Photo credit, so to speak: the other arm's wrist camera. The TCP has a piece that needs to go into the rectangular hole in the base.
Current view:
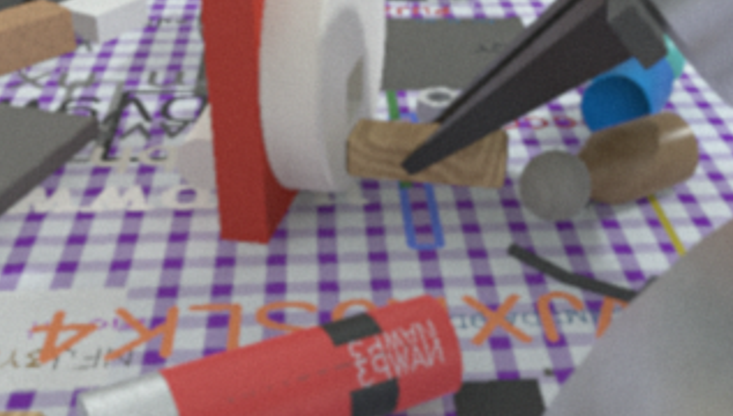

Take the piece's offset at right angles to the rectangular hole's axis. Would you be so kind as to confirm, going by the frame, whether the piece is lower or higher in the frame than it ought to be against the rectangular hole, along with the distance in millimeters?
Lower, 15 mm
